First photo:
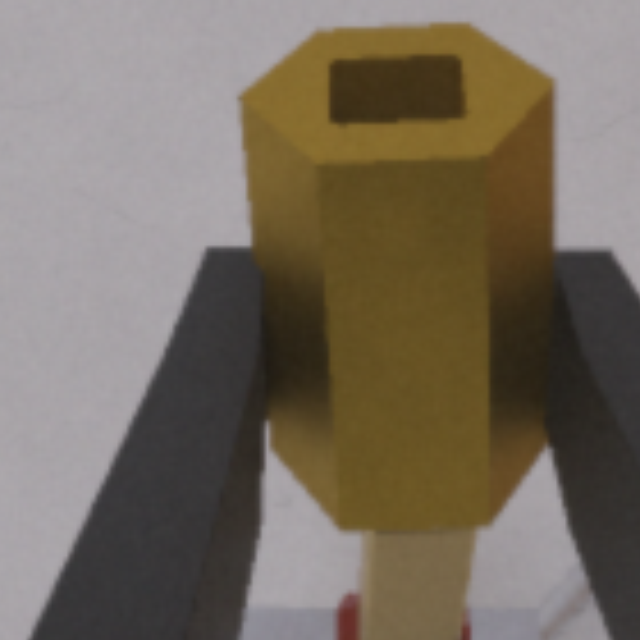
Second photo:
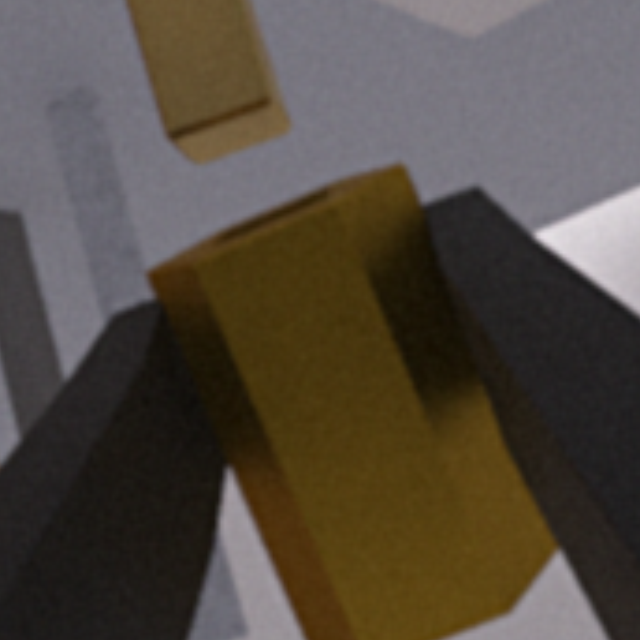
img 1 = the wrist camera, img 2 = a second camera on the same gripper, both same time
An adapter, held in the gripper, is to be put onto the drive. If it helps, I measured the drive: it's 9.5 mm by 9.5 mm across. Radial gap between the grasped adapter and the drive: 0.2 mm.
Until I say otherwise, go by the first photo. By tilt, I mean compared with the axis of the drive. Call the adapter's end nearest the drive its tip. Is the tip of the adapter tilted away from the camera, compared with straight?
No

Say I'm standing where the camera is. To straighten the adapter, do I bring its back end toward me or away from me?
Toward

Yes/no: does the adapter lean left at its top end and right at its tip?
yes

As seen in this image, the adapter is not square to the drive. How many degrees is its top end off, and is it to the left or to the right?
6 degrees, to the left

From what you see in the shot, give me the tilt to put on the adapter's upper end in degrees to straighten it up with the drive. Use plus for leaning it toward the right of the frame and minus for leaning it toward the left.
6°

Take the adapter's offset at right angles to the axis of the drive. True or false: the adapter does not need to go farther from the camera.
False

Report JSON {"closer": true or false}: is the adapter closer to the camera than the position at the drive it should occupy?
{"closer": true}

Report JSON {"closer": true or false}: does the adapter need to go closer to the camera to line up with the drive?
{"closer": false}

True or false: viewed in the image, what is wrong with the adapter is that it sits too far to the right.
False

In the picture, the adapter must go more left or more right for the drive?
More right

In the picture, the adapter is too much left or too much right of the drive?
Too much left
